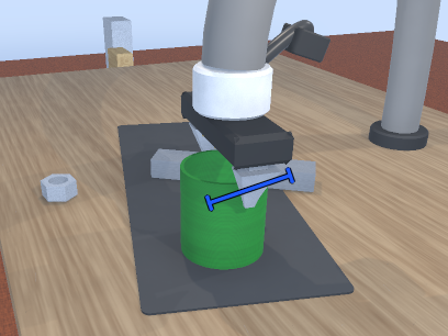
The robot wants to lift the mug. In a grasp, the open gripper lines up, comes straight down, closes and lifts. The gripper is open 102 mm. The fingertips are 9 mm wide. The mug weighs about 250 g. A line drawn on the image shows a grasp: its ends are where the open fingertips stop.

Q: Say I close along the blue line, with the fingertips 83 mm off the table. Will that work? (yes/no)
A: no
